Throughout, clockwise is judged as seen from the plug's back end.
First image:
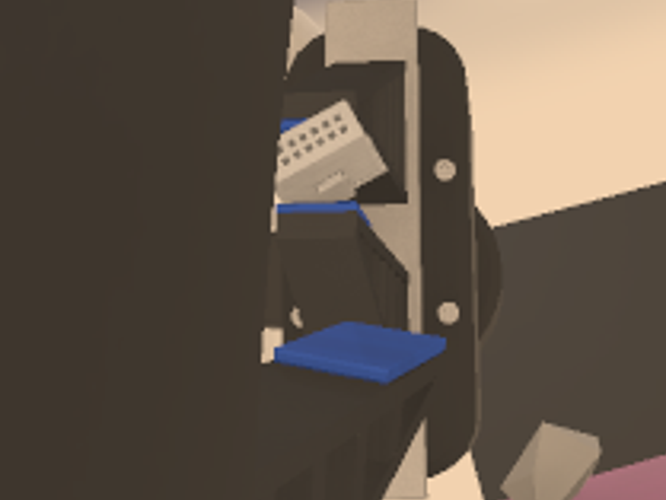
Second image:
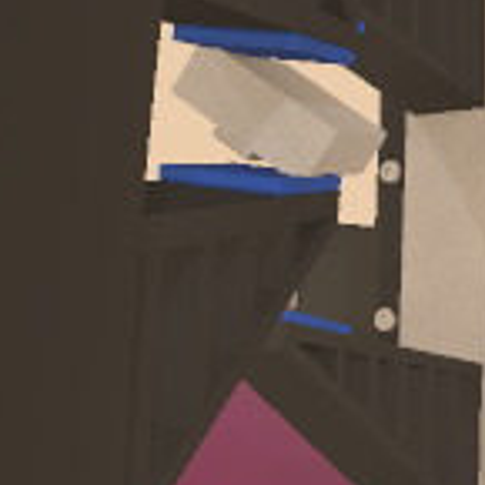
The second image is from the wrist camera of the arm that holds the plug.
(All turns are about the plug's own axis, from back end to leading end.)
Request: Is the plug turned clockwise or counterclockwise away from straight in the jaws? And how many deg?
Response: clockwise, 28°
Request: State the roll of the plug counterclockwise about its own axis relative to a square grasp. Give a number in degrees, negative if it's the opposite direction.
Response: -28
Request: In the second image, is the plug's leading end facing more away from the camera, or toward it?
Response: away
